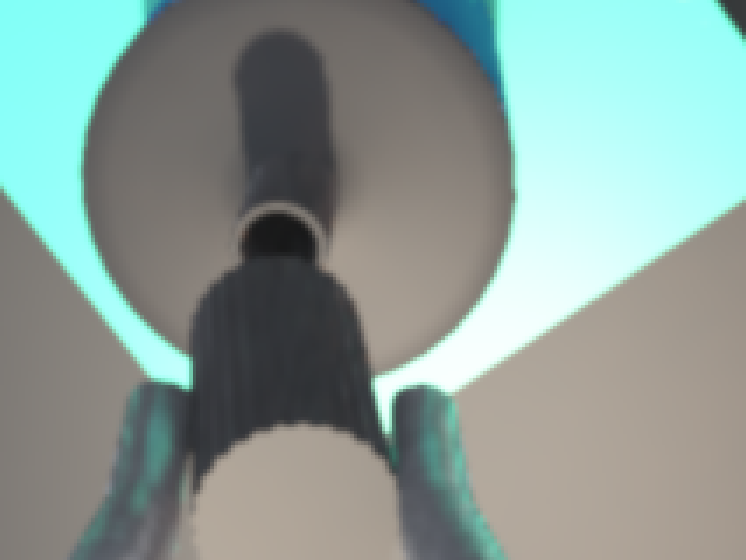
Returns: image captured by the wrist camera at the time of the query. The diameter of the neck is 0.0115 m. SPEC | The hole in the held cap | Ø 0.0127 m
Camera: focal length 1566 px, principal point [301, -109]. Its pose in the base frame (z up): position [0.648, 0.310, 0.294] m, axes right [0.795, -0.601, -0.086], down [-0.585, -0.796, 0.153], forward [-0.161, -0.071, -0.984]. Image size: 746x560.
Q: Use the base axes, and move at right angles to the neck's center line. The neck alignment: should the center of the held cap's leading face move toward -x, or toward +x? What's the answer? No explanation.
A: -x

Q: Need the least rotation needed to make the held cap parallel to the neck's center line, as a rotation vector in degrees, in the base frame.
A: [-9, -5, 0]

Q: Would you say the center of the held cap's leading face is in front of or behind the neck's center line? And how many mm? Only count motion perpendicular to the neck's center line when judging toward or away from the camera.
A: In front, 1.3 mm

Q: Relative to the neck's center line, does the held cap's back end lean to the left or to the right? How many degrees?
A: Right, 10.0°

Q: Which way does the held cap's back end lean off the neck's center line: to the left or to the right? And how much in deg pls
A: Right, 10.0°

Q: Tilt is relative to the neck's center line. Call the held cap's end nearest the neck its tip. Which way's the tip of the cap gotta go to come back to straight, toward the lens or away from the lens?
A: Away

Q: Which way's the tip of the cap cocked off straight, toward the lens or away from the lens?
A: Toward

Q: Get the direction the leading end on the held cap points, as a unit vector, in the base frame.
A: [-0.09, 0.15, -0.98]
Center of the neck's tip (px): [279, 248]
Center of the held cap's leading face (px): [275, 334]
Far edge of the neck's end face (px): [267, 294]
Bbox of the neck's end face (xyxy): [229, 201, 328, 295]
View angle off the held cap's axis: 28.8°
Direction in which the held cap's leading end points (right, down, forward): [-0.08, -0.22, 0.97]
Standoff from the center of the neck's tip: 24.6 mm
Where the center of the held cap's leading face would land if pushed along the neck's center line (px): [297, 242]
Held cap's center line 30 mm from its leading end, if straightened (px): [237, 494]
